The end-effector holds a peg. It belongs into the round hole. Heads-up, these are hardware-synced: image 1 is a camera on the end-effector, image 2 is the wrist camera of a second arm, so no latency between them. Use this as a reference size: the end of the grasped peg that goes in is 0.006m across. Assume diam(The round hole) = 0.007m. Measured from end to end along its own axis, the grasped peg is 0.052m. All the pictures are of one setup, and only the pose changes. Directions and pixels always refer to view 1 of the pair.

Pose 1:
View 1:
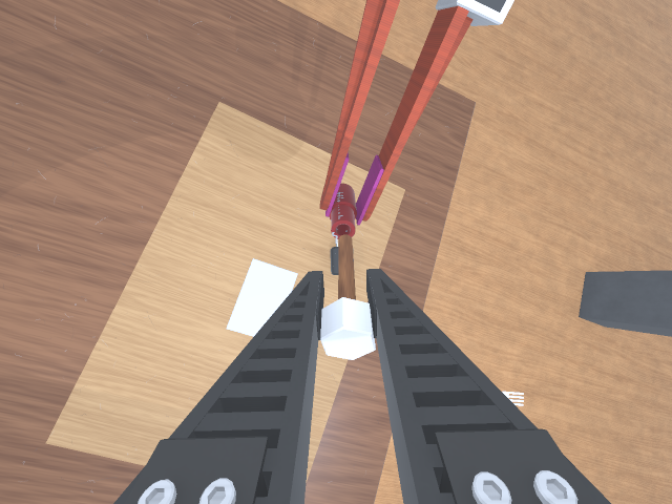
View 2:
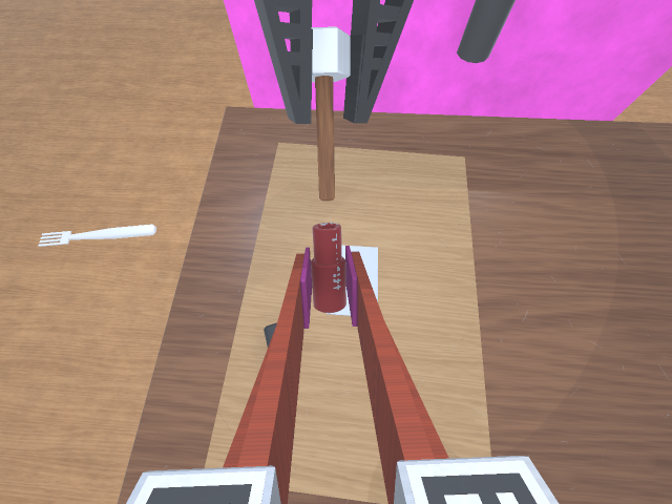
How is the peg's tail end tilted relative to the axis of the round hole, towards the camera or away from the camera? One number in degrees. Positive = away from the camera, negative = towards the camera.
0
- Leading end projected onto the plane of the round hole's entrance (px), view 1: (344, 224)

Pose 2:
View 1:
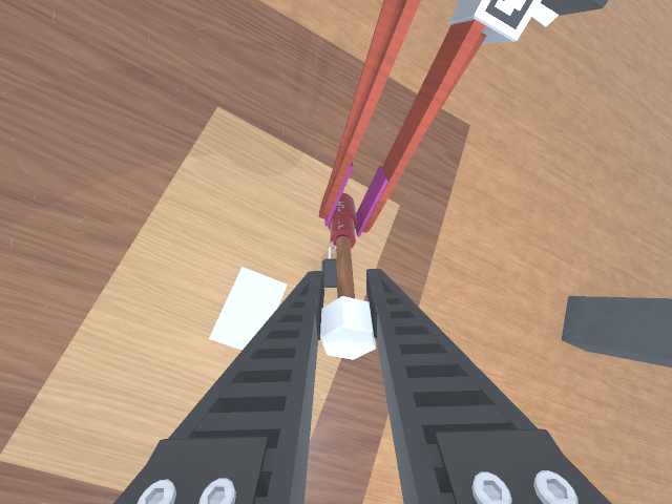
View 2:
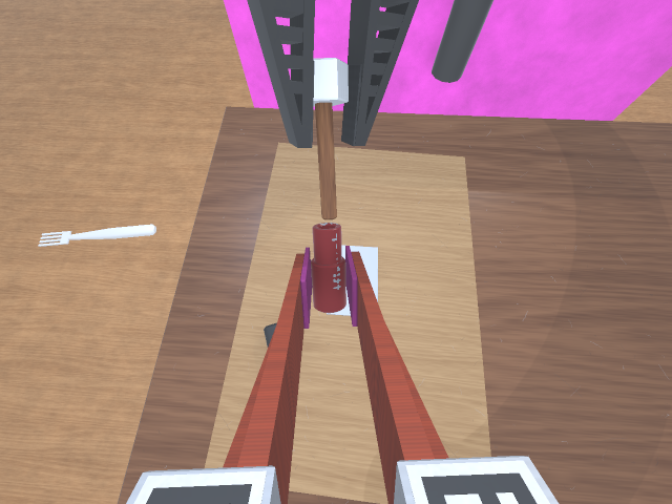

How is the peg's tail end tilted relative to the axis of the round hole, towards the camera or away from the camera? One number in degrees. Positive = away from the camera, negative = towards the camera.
1
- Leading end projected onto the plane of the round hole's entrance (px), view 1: (342, 236)

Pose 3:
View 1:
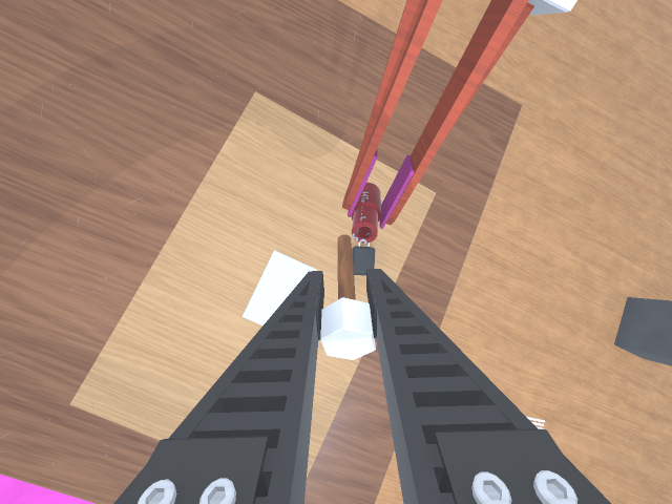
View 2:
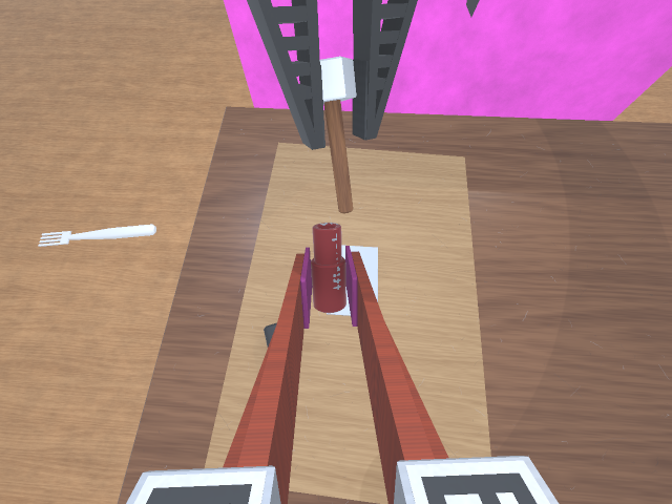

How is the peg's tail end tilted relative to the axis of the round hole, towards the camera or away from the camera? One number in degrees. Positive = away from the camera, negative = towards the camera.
-1
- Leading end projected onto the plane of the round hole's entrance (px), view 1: (345, 232)
